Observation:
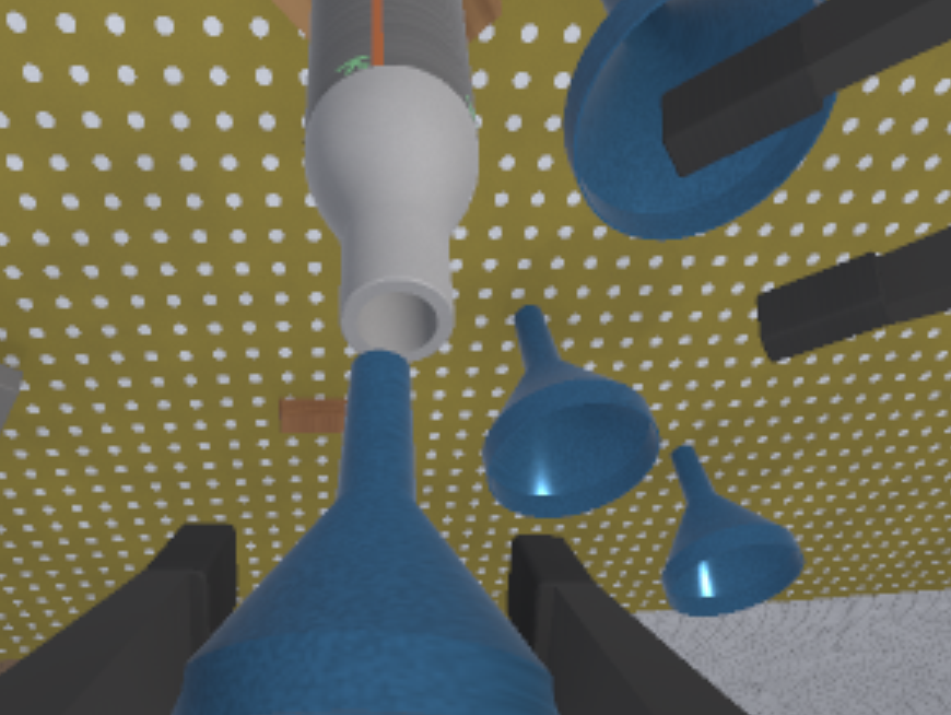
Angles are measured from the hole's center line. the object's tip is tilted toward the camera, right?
yes
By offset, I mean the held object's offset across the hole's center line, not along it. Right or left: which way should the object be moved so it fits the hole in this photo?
right
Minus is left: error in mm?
-3.4 mm
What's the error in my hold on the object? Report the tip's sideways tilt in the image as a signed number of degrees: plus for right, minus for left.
2°
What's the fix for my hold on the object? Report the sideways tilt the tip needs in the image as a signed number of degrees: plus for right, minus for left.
-2°
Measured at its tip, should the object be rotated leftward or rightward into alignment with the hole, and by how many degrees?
Leftward, 2°
